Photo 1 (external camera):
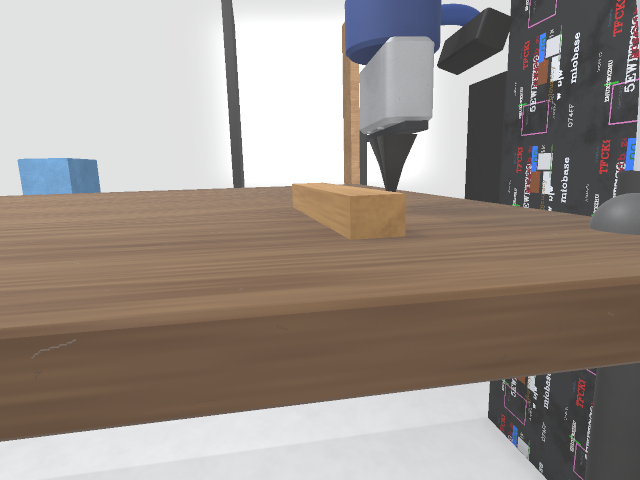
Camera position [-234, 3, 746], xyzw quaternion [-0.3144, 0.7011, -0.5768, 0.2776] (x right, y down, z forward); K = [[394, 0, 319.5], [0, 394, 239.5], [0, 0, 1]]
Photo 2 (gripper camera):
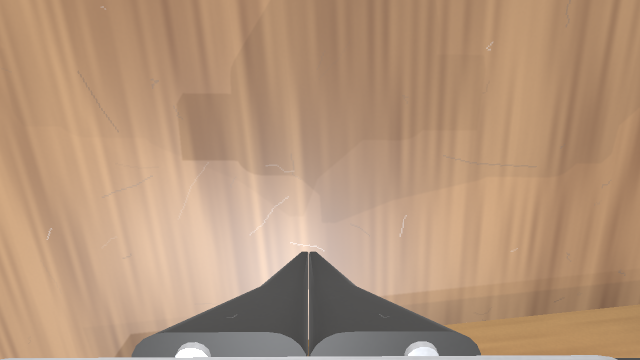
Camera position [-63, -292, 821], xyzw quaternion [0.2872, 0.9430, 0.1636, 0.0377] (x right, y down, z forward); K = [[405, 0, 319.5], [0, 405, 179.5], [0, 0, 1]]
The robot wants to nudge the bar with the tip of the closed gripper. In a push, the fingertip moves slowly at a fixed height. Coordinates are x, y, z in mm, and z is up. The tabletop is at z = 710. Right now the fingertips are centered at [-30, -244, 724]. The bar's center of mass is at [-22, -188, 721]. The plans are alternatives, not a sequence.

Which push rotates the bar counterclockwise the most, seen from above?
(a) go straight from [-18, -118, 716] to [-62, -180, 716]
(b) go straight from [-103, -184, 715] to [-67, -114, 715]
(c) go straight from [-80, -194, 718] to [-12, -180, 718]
(a)

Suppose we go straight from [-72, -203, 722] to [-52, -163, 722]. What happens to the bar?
It slides, and turns clockwise by about 15° (seen from above).

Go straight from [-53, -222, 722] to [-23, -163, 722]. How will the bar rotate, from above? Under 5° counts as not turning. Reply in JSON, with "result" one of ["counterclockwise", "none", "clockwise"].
{"result": "clockwise"}

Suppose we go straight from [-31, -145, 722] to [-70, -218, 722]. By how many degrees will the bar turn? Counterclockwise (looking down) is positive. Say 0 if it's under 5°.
40

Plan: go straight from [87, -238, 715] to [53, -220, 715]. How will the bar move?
It slides along with almost no turn.

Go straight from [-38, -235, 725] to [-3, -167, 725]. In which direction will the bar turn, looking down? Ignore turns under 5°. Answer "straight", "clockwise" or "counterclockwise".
counterclockwise

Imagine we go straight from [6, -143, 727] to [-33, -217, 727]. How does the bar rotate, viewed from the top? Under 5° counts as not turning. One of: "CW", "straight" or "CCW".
CW

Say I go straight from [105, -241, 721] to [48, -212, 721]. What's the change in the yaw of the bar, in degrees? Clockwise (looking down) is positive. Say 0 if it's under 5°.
0
